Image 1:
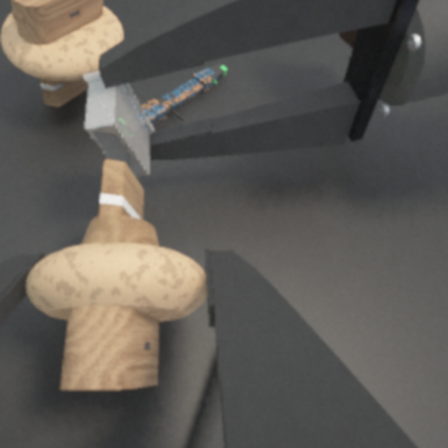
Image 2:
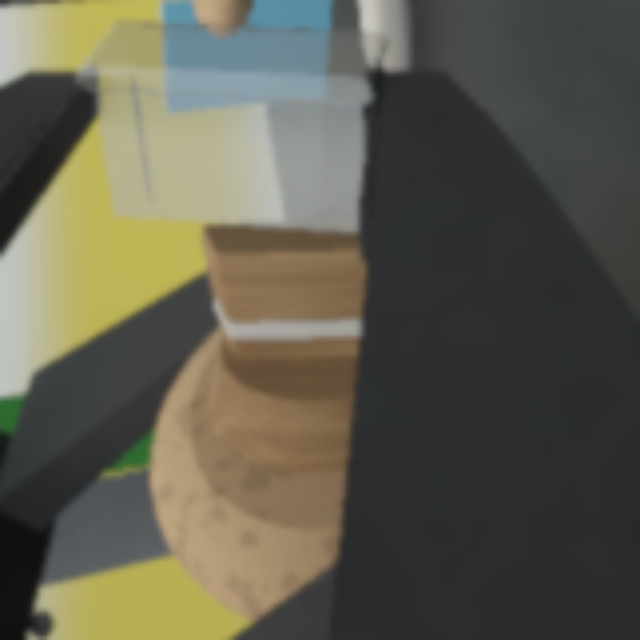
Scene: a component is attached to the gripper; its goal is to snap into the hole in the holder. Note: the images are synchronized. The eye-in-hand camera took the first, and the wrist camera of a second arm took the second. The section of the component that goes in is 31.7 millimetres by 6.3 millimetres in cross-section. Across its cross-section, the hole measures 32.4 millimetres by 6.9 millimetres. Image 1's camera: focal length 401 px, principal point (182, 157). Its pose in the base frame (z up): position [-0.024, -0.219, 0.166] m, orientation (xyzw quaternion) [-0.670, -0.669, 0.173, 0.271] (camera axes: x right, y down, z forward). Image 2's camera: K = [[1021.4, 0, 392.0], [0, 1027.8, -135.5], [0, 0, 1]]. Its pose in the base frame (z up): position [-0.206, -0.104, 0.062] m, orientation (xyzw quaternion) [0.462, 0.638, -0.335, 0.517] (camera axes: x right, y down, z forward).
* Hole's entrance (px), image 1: (120, 154)
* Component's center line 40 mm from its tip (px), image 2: (338, 433)
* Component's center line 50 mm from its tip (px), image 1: (118, 324)
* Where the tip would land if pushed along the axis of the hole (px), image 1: (127, 164)

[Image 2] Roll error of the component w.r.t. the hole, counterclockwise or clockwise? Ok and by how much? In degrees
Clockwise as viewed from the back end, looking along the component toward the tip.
Clockwise, 4 deg

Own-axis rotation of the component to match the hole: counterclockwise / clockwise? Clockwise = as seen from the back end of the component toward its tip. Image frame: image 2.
Counterclockwise
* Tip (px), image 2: (302, 236)
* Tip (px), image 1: (127, 177)
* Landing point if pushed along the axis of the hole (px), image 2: (300, 204)
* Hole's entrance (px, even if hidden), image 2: (249, 201)

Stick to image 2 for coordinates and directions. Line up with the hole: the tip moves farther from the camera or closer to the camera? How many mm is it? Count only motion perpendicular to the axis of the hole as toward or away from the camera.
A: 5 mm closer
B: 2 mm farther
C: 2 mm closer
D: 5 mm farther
B

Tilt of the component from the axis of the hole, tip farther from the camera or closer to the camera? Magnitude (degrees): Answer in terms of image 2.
Closer, 2 deg

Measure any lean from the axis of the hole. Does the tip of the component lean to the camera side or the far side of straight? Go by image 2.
It leans to the camera side, by 2°.
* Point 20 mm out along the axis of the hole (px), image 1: (118, 205)

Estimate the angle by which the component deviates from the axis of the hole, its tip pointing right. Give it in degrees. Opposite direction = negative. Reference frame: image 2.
-4

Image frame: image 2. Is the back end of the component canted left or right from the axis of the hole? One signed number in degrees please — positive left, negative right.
-4

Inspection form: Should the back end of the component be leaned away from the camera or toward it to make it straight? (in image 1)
The back end should be leaned 4° toward the camera.

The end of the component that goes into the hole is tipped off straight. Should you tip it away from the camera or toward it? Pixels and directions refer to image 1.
away

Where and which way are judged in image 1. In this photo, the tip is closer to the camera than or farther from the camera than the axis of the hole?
Farther

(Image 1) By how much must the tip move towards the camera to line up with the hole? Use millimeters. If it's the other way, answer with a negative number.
7
